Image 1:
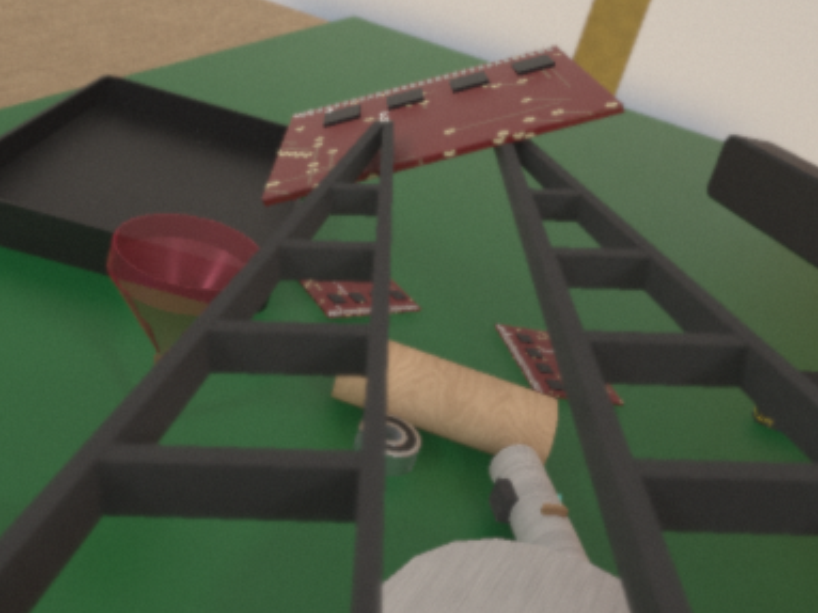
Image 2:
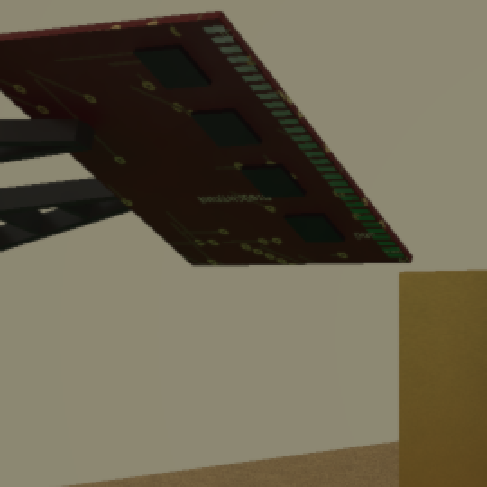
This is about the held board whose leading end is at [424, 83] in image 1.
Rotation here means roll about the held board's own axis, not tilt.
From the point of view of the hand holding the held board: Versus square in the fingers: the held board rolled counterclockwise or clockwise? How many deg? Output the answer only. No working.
counterclockwise, 16.7 deg
